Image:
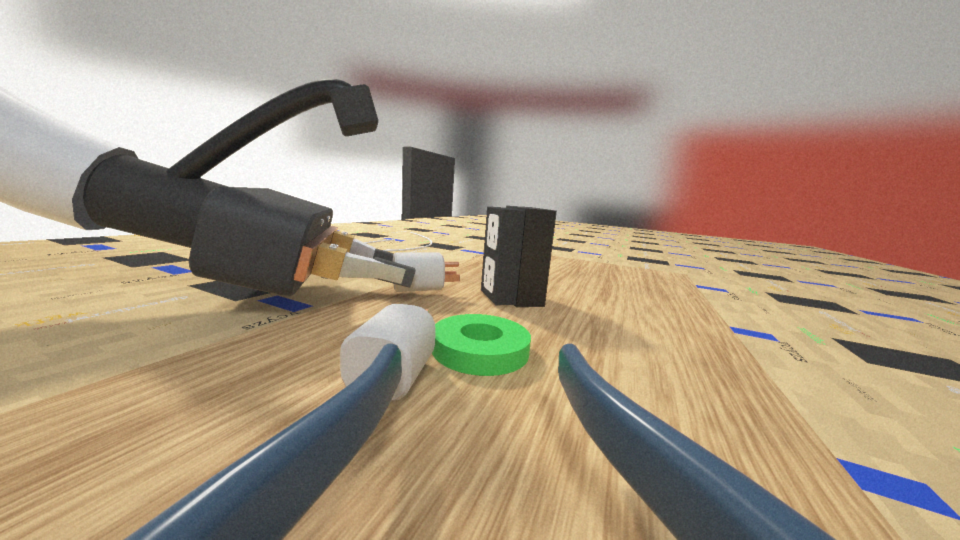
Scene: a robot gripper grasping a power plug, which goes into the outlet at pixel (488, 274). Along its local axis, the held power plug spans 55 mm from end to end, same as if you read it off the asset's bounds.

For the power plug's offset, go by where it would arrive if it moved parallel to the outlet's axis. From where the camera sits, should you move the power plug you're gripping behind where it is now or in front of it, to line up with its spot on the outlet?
In front

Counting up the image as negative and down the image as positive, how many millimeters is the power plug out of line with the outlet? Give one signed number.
-3.2 mm

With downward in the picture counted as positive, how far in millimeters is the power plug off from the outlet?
-3.2 mm
